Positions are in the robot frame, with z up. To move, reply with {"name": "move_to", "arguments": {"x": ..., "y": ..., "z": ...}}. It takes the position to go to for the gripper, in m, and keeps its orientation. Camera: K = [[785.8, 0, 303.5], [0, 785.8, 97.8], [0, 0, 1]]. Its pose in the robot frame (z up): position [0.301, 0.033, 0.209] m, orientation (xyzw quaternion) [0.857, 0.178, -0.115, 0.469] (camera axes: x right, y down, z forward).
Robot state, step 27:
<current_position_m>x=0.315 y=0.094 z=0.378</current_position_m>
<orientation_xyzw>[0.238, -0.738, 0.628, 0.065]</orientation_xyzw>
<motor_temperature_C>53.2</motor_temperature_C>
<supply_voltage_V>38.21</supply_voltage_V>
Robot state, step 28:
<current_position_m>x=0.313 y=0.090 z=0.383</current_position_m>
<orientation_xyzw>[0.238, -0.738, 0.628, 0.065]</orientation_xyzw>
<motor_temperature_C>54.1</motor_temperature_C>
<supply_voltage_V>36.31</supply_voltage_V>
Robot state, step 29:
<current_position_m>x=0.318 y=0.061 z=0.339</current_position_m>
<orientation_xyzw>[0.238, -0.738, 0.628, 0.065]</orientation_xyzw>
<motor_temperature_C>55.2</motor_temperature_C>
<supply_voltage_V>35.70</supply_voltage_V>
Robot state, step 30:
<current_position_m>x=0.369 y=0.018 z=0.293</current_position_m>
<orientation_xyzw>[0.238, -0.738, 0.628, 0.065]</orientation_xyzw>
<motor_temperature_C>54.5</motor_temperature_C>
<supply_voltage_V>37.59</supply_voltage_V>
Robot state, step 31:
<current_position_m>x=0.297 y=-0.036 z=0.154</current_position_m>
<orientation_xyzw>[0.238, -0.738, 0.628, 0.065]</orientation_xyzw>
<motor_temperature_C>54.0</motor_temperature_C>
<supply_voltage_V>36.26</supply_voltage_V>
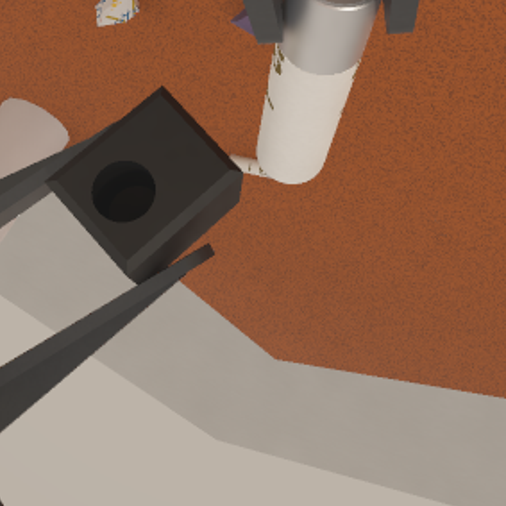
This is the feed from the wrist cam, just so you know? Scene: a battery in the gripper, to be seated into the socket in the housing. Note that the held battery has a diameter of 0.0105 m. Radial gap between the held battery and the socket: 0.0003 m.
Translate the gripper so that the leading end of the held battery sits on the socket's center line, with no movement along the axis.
{"name": "move_to", "arguments": {"x": 0.273, "y": -0.039, "z": 0.166}}
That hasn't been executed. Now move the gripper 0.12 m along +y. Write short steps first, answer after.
Now at x=0.297 y=-0.036 z=0.154
Move by x=0.000 y=0.120 z=0.000
x: 0.297 + 0.000 = 0.297
y: -0.036 + 0.120 = 0.084
z: 0.154 + 0.000 = 0.154
So: {"name": "move_to", "arguments": {"x": 0.297, "y": 0.084, "z": 0.154}}
